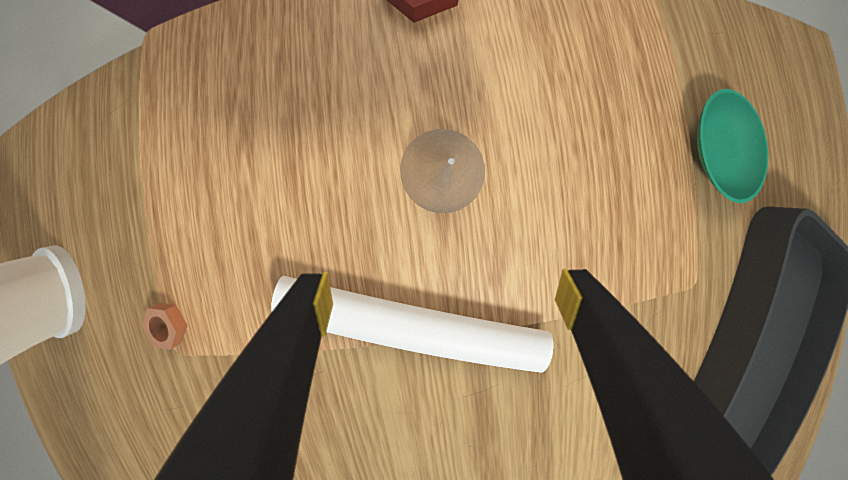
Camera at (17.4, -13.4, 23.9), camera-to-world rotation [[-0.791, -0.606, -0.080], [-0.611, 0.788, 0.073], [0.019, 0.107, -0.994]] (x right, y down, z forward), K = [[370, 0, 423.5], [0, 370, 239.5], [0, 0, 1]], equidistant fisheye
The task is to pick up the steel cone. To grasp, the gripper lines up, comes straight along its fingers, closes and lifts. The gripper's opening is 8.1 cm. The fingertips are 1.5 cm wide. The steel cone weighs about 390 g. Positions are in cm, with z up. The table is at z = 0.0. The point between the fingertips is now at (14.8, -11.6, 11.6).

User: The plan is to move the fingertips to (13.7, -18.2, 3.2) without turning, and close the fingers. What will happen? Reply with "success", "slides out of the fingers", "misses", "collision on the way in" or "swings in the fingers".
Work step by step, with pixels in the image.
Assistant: Open fingertips: (449, 174) and (582, 177)
Their height above the table: 3.2 cm
Way in: a finger hits the steel cone at (451, 173).
Answer: collision on the way in

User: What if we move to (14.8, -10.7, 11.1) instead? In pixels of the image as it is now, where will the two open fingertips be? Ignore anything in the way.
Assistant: (318, 305) and (538, 302)

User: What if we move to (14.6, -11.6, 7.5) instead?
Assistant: (354, 270) and (529, 267)
